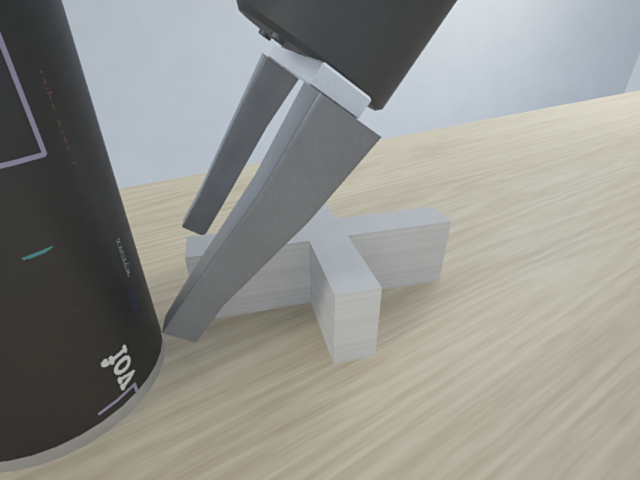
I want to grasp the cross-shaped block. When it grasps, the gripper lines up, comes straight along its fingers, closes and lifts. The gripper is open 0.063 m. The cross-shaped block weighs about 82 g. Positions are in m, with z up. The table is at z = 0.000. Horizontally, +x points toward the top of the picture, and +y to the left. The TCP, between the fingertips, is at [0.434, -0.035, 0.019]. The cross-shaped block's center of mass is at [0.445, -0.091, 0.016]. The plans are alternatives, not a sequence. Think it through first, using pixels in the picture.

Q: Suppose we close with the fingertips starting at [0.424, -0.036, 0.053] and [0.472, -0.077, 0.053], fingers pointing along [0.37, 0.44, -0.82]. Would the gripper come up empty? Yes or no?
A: Open fingertips: [165, 204] and [292, 159]
Their height above the table: 0.053 m
Way in: clear.
Between the pads: nothing. They close 0.022 m short of it.
Answer: Yes

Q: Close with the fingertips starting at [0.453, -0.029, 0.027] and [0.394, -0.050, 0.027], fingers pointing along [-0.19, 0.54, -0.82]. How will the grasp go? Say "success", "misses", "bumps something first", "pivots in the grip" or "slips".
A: Open fingertips: [186, 229] and [193, 322]
Their height above the table: 0.027 m
Way in: clear.
The fingers overlap it by 0.010 m from their tips.
Width at the pads: 0.015 m
Once gripped, the pads press on it head-on.
Weight: about 82 g
Center of mass: [323, 260]
The pads can hold that.
Answer: success

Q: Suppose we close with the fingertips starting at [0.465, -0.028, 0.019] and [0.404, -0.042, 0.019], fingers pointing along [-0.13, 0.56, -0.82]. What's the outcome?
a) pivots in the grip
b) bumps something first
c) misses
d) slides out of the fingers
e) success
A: Open fingertips: [193, 232] and [182, 319]
Their height above the table: 0.019 m
Way in: clear.
The fingers overlap it by 0.019 m from their tips.
Width at the pads: 0.015 m
Once gripped, the pads press on it head-on.
Weight: about 82 g
Center of mass: [323, 260]
The pads can hold that.
Answer: e

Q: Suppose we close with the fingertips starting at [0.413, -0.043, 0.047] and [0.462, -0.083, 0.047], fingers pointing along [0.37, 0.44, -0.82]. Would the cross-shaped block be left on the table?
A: Open fingertips: [177, 233] and [306, 178]
Their height above the table: 0.047 m
Way in: clear.
Between the pads: nothing. They close 0.015 m short of it.
Answer: Yes
